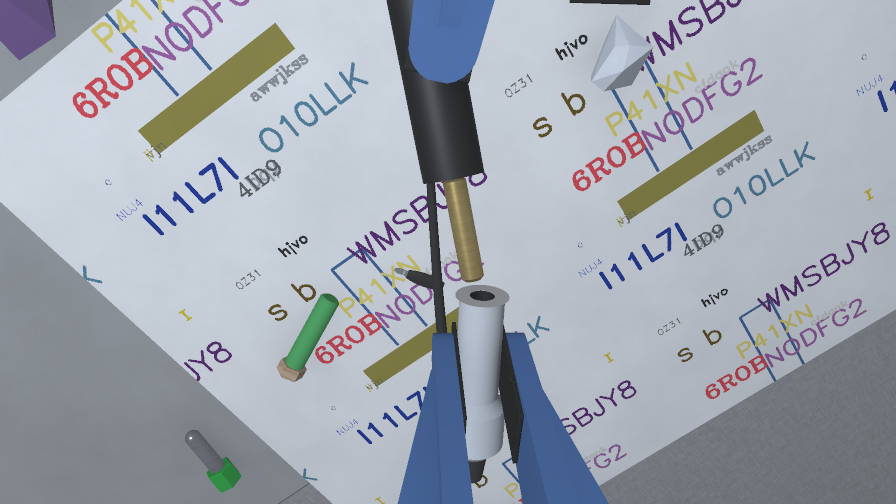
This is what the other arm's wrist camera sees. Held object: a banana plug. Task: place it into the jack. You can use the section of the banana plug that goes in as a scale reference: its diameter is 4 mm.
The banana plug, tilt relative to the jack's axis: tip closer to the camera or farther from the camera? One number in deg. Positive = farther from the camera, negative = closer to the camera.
-9

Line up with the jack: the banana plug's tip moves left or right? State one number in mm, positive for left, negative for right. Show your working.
Tip at (473, 280), jack at (482, 295)
Gap along the axis ≈ 0.8 mm
Pushed straight in, it lands at (473, 284)
Its miss has a component of 10.0 px left
Scale that way ≈ 5.9 px/mm
Offset = 10.0 / 5.9 = 1.7 mm
=> -1.7

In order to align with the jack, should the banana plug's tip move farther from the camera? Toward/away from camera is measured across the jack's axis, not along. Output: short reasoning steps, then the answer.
Tip at (473, 280), jack at (482, 295)
Gap along the axis ≈ 0.8 mm
Pushed straight in, it lands at (473, 284)
Its miss has a component of 11.1 px farther from the camera
Scale that way ≈ 2.37 px/mm
Offset = 11.1 / 2.37 = 4.7 mm
=> No
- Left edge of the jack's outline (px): (469, 295)
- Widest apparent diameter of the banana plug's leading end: 16 px
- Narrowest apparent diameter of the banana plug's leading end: 4 px
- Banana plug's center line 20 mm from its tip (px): (451, 165)
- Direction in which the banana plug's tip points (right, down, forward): [0.19, 0.97, 0.18]
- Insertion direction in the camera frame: [-0.04, 0.94, 0.35]
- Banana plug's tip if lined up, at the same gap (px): (482, 291)
